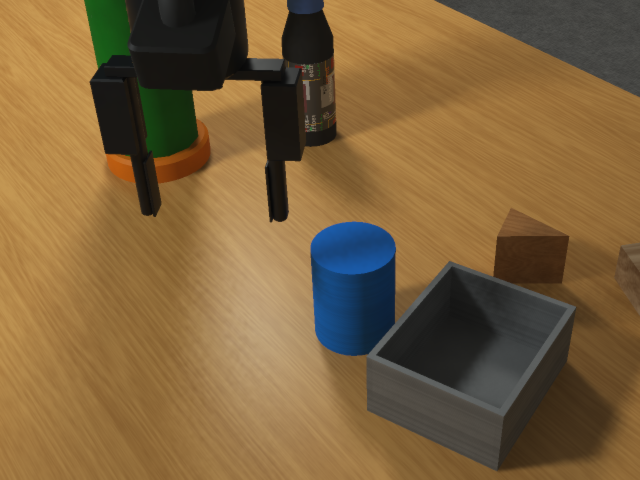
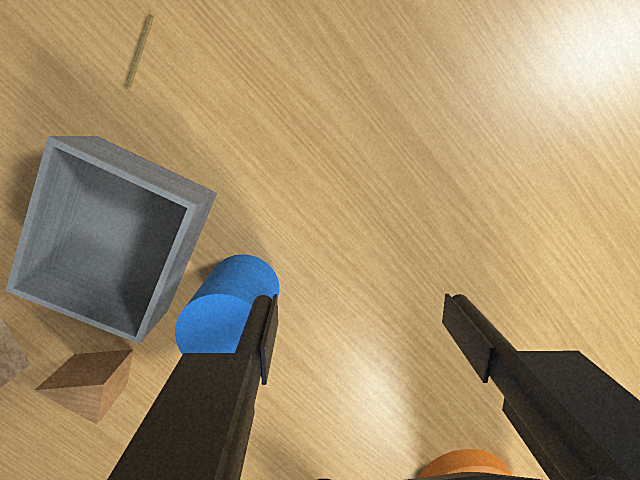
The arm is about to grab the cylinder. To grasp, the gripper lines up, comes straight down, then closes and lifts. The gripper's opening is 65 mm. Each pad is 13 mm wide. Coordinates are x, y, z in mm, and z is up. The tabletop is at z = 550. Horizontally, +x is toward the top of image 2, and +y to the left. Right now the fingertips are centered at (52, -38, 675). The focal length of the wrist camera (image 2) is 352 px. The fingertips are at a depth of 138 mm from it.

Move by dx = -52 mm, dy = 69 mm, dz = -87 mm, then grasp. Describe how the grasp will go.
It's held firmly, and lifts cleanly.
